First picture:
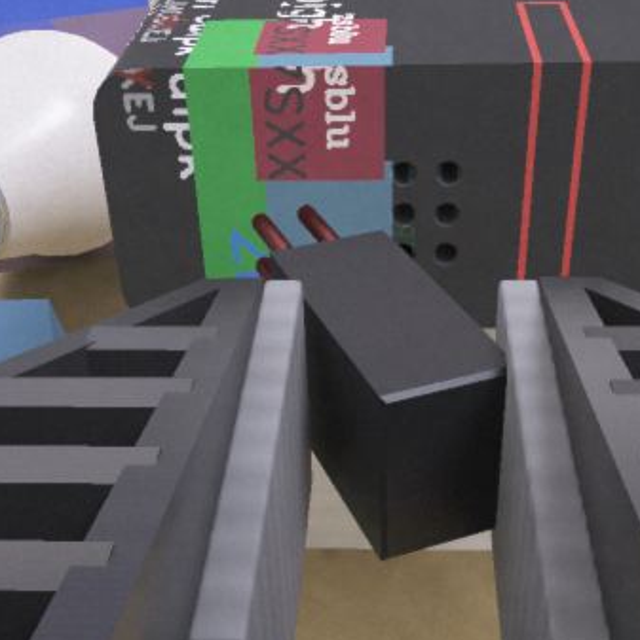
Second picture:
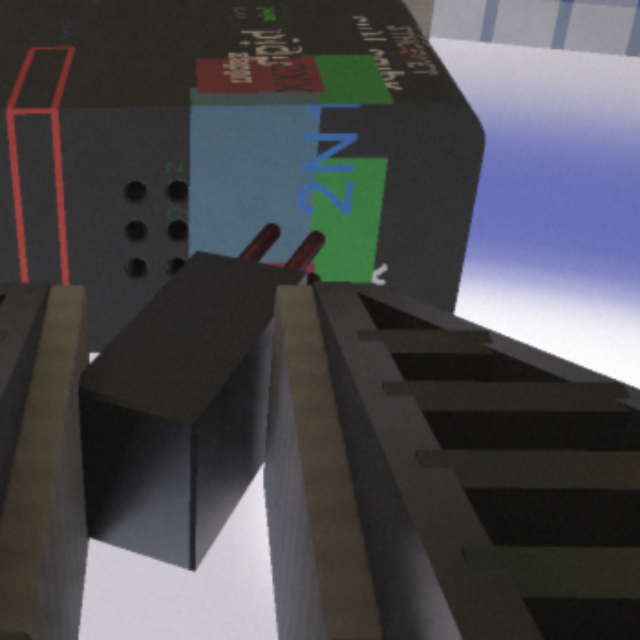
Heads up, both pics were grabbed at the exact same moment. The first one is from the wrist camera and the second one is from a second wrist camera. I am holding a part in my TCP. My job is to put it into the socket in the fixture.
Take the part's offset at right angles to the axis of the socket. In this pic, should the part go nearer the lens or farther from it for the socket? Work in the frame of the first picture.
Nearer
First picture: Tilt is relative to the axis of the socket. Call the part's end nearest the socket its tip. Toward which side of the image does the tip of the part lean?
Left
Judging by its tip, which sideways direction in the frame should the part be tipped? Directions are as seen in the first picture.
Right
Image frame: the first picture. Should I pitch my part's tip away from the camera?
No.
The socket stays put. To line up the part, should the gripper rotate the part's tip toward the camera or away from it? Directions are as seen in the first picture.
Rotate the tip 3° toward the camera.
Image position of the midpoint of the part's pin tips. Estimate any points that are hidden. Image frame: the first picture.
[285, 260]
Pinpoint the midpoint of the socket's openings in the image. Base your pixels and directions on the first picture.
[425, 215]
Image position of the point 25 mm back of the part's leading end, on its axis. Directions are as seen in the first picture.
[425, 439]
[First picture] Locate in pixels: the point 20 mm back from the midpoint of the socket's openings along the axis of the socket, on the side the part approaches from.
[429, 343]
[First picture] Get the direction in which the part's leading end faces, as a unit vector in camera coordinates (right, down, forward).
[-0.35, -0.54, 0.77]
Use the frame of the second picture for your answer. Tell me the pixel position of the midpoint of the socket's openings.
[157, 230]
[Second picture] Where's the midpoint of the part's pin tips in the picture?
[291, 276]
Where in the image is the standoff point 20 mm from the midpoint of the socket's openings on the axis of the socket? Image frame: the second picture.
[151, 356]
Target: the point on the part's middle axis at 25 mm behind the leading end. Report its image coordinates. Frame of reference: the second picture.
[154, 455]
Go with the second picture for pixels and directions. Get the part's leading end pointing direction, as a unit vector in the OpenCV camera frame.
[0.46, -0.54, 0.70]
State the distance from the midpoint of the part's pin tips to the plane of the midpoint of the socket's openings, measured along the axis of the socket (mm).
8.1 mm
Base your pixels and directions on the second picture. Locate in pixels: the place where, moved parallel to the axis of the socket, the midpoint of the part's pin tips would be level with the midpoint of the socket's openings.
[283, 230]
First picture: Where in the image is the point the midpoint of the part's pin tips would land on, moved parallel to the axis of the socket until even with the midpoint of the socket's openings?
[294, 215]
